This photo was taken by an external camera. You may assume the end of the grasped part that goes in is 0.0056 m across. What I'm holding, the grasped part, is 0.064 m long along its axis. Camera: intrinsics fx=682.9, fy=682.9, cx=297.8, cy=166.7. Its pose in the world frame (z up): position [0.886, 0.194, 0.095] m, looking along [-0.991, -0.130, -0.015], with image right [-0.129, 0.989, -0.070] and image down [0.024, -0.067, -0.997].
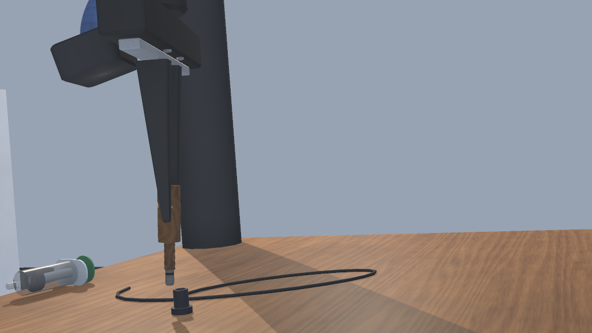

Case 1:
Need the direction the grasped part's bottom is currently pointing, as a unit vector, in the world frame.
[0.02, -0.06, -1.00]

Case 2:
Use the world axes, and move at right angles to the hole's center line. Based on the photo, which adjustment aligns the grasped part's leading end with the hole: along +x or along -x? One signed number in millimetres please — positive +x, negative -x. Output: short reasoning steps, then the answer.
Move right ≈ 6.5 mm, along [-0.32, 0.95, 0.00]
Move farther from the camera ≈ -2.2 mm, along [-0.95, -0.32, 0.00]
x: 6.5 × -0.32 + -2.2 × -0.95 = 0.0 mm
Final answer: 0.0

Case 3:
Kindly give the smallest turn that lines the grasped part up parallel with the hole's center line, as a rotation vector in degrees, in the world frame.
[3, 1, 0]

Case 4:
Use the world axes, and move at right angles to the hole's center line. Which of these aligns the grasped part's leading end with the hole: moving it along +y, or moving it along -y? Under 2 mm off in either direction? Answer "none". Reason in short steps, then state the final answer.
Move right ≈ 6.5 mm, along [-0.32, 0.95, 0.00]
Move farther from the camera ≈ -2.2 mm, along [-0.95, -0.32, 0.00]
y: 6.5 × 0.95 + -2.2 × -0.32 = 6.9 mm
Final answer: +y

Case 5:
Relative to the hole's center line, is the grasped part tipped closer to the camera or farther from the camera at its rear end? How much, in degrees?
0 deg

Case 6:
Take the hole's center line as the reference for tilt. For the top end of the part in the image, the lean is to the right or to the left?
right

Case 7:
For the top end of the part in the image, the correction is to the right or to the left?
left

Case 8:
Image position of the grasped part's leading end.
[169, 285]

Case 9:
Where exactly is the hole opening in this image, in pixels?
[180, 289]

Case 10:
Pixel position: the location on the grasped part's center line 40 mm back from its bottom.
[169, 223]

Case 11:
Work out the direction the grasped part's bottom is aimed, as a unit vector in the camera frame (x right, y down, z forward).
[0.01, 1.00, 0.00]

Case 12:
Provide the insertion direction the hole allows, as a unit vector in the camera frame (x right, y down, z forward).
[0.07, 1.00, 0.01]

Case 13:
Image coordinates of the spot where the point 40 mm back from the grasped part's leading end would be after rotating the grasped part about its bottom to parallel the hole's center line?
[165, 223]

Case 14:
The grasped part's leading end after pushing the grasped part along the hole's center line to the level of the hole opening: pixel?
[170, 289]
